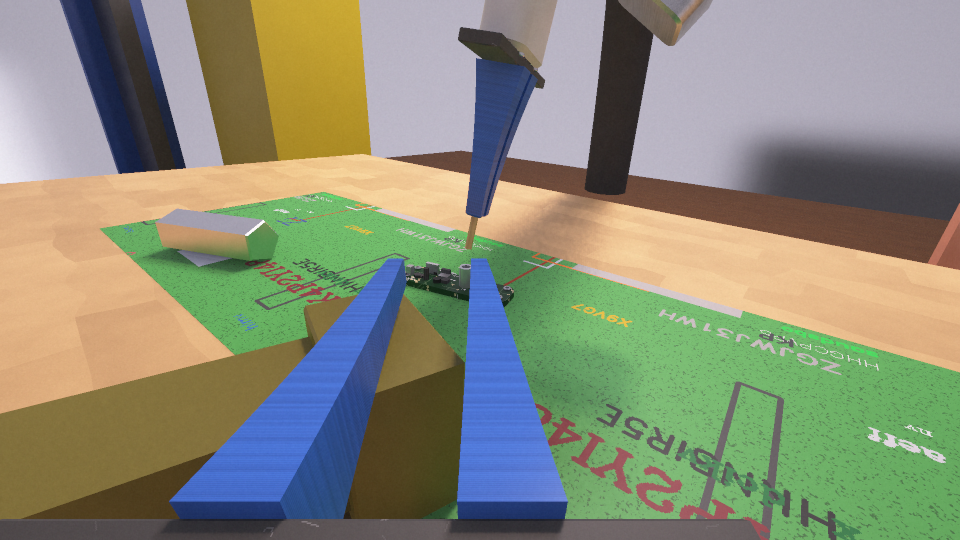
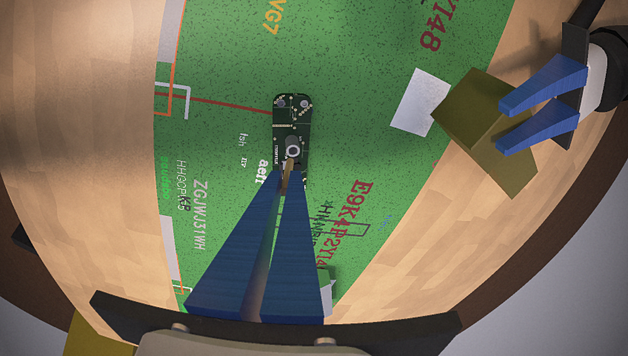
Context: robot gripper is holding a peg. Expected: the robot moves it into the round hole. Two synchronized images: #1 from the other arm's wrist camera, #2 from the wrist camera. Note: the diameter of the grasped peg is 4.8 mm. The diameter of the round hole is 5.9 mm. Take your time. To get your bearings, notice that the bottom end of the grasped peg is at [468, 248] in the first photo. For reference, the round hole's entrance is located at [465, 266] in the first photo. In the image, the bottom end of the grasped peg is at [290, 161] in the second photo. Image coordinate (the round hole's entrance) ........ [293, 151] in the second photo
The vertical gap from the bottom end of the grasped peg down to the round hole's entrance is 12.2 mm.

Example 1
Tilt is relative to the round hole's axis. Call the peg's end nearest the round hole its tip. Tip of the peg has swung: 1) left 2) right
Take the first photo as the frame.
1

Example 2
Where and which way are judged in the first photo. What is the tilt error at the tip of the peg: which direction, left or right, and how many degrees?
Left, 11°

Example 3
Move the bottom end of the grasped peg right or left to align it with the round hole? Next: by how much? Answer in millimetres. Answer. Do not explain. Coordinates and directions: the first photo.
1 mm left

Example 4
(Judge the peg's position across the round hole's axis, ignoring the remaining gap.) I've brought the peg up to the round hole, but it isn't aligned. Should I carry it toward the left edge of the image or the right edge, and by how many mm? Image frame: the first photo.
The left edge, 1 mm

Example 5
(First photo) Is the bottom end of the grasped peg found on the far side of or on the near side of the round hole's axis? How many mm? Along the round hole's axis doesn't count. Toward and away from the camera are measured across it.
2 mm to the far side

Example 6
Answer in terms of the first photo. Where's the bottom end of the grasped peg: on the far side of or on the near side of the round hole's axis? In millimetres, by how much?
2 mm to the far side

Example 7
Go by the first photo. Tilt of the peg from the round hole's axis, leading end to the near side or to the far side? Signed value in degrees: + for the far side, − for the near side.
-4

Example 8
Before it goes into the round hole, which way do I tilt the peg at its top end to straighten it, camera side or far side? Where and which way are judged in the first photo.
Camera side
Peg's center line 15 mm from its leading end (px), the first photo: [472, 227]
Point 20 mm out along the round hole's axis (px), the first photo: [466, 238]
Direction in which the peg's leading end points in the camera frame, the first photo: [-0.21, 0.92, 0.32]
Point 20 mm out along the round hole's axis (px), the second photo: [295, 168]
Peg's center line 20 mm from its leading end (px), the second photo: [287, 176]
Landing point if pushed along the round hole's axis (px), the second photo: [289, 151]
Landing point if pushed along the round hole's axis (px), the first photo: [467, 264]

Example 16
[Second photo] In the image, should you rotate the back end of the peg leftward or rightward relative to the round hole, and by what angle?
Rightward, 7°
